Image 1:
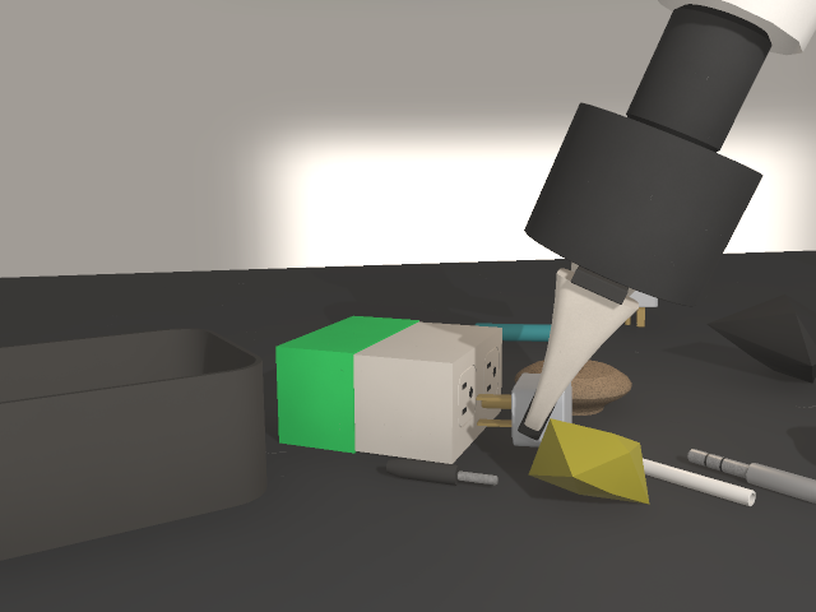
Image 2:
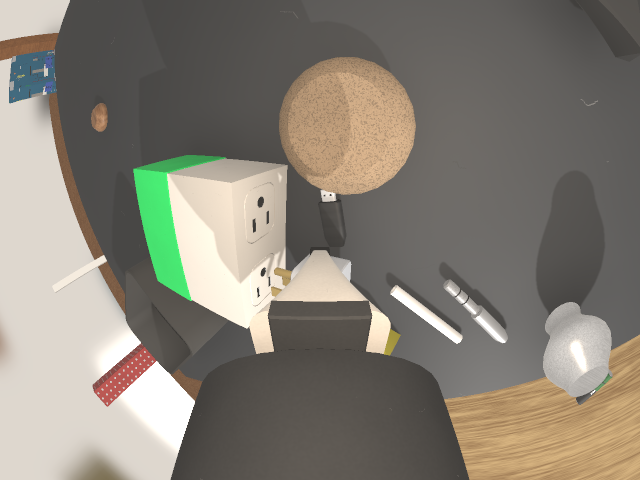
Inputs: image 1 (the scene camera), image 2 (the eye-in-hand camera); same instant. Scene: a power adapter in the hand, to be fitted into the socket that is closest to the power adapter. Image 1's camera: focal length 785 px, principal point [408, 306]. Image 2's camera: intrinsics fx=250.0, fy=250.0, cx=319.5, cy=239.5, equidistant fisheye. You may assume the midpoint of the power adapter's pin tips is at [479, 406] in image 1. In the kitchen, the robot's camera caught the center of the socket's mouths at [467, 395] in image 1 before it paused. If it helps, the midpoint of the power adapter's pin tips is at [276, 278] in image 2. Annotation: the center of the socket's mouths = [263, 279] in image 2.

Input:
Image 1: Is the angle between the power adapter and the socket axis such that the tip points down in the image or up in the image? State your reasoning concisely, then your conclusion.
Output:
Tip at [479, 406]
30 mm back along its center line: [540, 409]
If it were straight, that would be at [540, 413]
The difference has a component of 3.9 px up in the image
At about 2.1 px/mm, that's 3.9 / 2.1 = 1.9 mm
Its back end leans asin(1.9 / 30) = 4° that way, so its tip points down in the image
Answer: Down

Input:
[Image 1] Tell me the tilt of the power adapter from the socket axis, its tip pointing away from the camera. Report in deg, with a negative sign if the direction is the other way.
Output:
-4

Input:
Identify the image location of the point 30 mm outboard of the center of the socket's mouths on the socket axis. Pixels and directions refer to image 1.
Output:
[527, 401]

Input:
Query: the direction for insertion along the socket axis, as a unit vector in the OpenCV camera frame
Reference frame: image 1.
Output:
[-0.93, -0.06, 0.36]

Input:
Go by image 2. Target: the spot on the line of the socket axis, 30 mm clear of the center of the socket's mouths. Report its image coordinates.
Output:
[307, 295]

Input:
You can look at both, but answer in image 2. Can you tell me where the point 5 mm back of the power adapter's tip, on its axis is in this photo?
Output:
[283, 280]

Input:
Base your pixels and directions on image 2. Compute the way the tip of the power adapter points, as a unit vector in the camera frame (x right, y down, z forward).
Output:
[-0.91, -0.18, 0.38]

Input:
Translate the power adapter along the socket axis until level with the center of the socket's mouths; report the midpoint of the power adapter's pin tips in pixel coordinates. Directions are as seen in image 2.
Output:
[268, 275]

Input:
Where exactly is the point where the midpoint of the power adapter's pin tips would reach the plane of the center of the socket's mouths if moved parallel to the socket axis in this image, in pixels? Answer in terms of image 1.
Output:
[467, 405]

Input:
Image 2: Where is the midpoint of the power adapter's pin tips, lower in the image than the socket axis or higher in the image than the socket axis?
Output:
Higher

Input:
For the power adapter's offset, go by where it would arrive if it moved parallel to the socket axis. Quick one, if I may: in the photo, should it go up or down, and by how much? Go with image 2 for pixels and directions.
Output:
Down, 3.3 mm
